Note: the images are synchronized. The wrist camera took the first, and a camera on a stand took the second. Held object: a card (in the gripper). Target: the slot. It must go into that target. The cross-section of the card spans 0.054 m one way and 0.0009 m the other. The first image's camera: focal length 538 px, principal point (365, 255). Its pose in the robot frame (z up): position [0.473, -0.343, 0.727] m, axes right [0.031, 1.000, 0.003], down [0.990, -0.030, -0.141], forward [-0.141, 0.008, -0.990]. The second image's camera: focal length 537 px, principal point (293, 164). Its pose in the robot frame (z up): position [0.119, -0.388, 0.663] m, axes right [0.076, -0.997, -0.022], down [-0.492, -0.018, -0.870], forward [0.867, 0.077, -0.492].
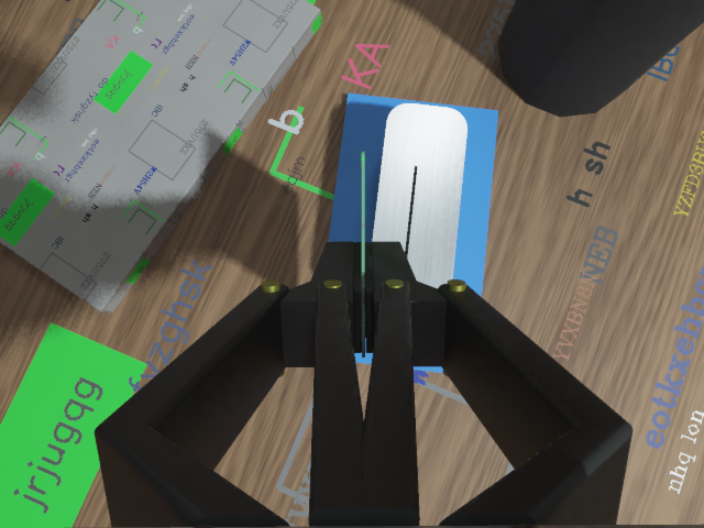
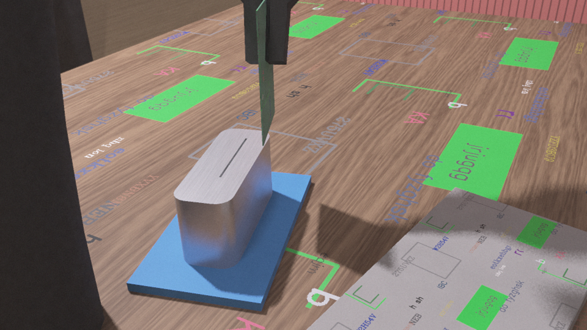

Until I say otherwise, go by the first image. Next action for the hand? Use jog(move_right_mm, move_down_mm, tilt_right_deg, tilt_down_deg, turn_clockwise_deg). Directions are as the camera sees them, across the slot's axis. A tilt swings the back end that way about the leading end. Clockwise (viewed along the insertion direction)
jog(20.1, -24.9, 0, -1, 7)
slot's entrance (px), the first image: (409, 224)
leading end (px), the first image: (363, 279)
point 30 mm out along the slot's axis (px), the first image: (416, 209)
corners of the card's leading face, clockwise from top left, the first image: (362, 218), (364, 218), (365, 341), (363, 341)
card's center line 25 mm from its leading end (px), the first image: (363, 273)
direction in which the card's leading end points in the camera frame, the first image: [0.00, 0.13, 0.99]
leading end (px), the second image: (269, 128)
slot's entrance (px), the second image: (234, 156)
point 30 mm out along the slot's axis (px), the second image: (230, 115)
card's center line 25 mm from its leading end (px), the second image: (267, 94)
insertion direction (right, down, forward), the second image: [0.02, 0.87, 0.49]
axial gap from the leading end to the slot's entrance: 9.2 mm
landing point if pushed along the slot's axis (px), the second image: (269, 140)
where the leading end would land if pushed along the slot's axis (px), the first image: (363, 281)
